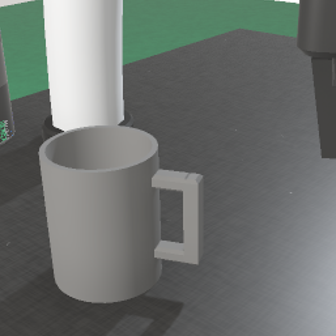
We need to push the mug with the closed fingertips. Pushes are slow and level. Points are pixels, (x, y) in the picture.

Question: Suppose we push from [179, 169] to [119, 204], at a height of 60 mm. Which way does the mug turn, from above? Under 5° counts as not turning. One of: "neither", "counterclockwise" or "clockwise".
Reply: clockwise
